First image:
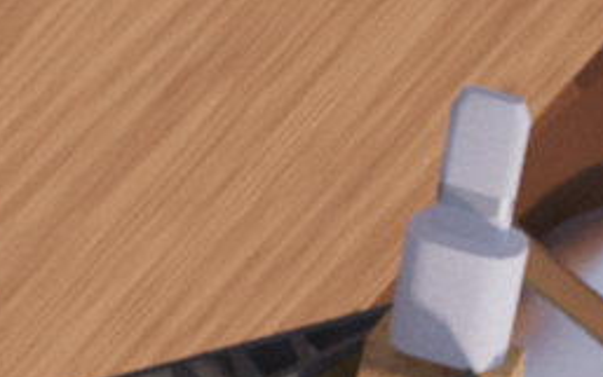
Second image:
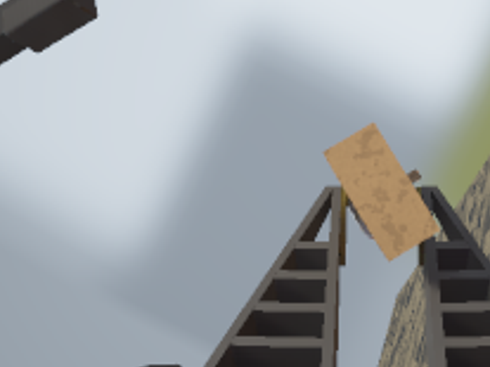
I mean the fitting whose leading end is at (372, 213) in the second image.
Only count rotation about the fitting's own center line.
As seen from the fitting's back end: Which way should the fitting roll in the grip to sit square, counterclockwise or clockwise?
Clockwise
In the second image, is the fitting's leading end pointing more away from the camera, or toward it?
Away
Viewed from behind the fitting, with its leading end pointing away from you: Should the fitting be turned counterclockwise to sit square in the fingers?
No
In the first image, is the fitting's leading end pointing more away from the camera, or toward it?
Toward
